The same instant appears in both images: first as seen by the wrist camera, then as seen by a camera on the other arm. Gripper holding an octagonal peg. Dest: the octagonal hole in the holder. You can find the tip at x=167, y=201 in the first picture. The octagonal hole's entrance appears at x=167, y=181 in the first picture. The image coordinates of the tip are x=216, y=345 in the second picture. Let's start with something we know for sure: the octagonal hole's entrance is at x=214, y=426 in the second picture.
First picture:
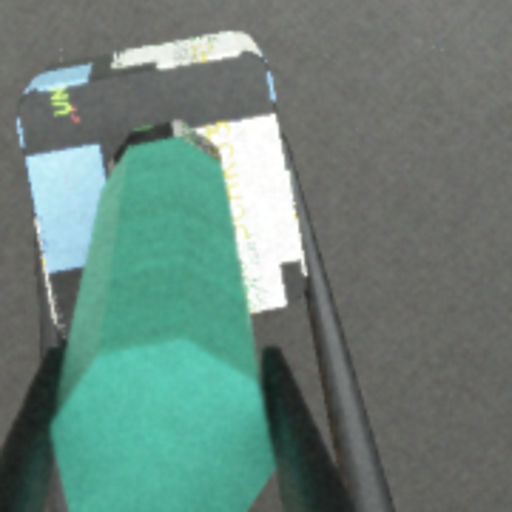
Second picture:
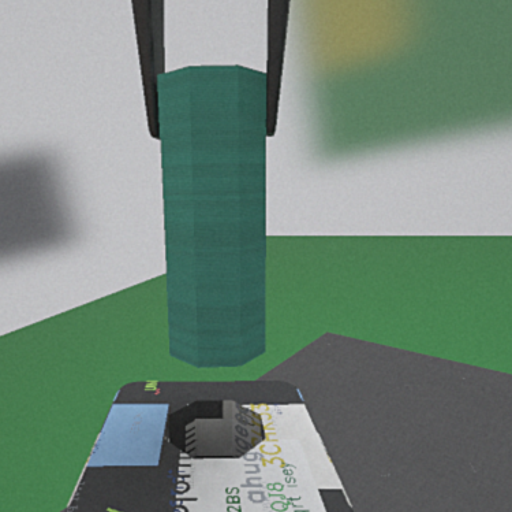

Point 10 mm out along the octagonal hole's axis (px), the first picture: x=167, y=199
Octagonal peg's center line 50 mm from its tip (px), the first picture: x=164, y=364
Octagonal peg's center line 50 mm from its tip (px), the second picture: x=212, y=146
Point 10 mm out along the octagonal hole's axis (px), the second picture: x=214, y=389
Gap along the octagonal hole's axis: 20.4 mm
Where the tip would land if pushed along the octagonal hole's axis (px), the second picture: x=216, y=418
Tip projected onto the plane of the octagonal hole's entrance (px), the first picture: x=166, y=164

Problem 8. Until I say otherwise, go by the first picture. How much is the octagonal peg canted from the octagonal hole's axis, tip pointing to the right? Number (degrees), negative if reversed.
1

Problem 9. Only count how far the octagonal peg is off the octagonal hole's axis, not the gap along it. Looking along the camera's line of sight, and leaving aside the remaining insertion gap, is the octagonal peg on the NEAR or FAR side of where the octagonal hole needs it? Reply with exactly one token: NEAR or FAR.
NEAR

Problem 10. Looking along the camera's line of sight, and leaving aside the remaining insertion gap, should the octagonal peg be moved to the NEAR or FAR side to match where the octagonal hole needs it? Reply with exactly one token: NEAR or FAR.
FAR

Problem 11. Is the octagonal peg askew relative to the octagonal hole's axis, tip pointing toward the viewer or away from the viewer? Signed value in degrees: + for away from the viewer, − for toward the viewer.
-2

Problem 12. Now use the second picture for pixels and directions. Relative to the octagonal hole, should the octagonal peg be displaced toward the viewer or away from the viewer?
Toward the viewer
